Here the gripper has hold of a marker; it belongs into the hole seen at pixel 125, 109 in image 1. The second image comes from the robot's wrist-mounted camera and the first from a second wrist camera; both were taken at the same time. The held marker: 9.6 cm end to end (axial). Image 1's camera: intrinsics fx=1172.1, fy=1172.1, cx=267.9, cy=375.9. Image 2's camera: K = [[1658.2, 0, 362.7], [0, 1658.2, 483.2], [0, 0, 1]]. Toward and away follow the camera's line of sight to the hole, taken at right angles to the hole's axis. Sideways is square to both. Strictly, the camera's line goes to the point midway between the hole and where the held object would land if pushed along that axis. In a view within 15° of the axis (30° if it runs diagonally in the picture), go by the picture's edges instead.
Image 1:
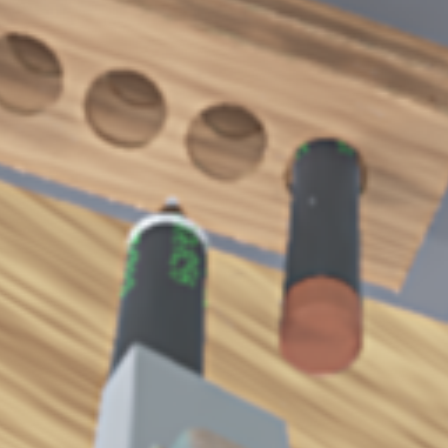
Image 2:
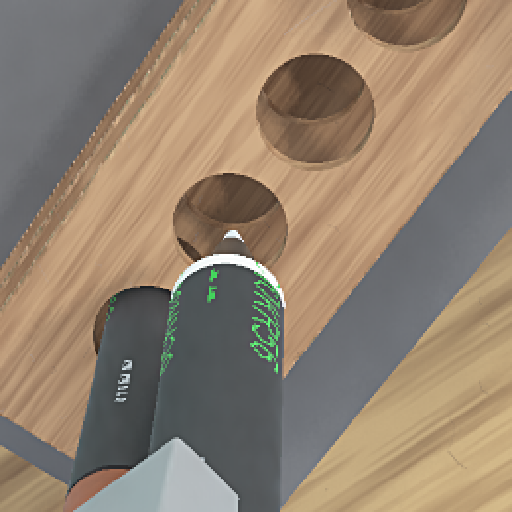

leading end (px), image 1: (172, 200)
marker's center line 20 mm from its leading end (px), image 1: (167, 256)
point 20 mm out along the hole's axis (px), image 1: (106, 153)
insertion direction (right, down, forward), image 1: [0.05, -0.55, 0.83]
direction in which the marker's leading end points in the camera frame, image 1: [-0.03, -0.54, 0.84]
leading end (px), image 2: (233, 235)
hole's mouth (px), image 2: (315, 113)
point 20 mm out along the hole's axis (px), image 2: (319, 160)
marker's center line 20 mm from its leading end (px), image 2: (227, 313)
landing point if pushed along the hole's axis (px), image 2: (237, 176)
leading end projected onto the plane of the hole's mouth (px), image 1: (187, 148)
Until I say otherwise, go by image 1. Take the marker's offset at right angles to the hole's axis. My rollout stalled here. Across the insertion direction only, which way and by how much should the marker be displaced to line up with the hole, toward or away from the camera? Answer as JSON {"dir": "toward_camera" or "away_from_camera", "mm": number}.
{"dir": "toward_camera", "mm": 3}
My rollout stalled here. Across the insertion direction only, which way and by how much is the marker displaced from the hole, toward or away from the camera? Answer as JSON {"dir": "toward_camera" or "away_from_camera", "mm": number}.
{"dir": "away_from_camera", "mm": 3}
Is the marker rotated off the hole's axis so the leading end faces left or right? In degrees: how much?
4.3° left
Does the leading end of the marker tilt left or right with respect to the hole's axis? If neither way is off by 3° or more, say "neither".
left
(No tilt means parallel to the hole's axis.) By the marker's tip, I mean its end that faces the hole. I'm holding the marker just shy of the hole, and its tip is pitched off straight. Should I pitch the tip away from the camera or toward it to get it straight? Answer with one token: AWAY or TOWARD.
TOWARD
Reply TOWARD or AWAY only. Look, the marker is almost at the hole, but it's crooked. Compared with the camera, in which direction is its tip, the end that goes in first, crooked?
AWAY
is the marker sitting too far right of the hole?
yes
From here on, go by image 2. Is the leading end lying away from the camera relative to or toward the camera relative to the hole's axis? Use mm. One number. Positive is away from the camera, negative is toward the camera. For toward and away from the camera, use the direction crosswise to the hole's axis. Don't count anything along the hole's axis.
8
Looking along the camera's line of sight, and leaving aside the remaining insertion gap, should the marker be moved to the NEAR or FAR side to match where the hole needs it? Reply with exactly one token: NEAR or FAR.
NEAR
